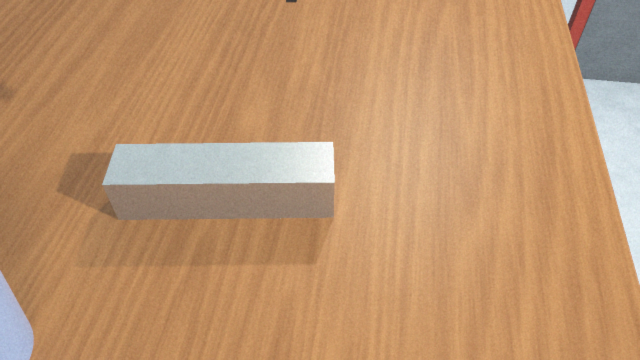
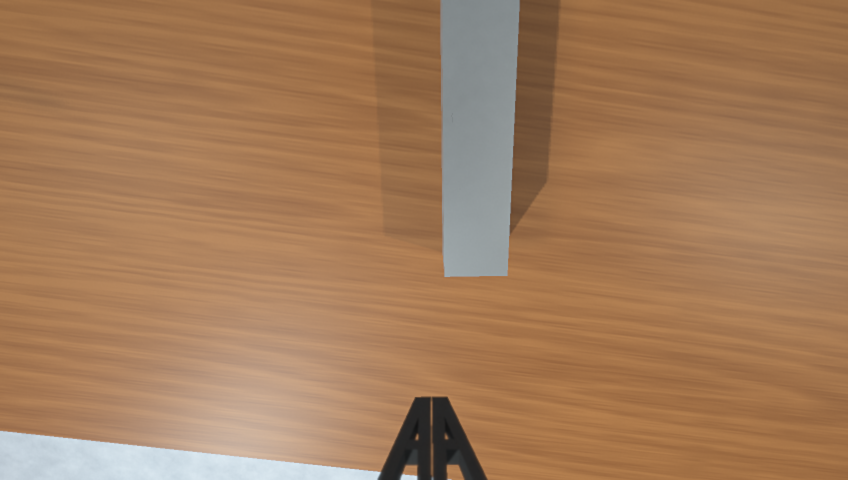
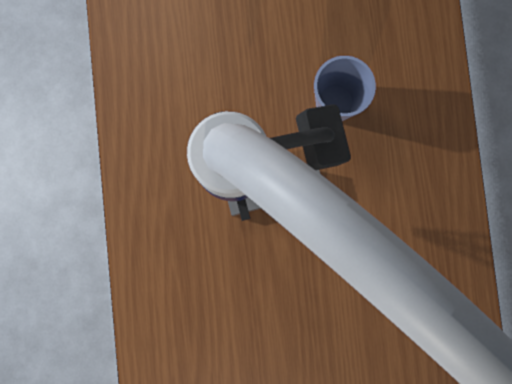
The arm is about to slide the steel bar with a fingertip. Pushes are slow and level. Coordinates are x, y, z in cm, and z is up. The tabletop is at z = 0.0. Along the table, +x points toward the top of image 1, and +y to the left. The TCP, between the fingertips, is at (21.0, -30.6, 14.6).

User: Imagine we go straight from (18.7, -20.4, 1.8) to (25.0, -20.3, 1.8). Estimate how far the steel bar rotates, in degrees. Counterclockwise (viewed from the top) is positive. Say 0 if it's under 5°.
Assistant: -28
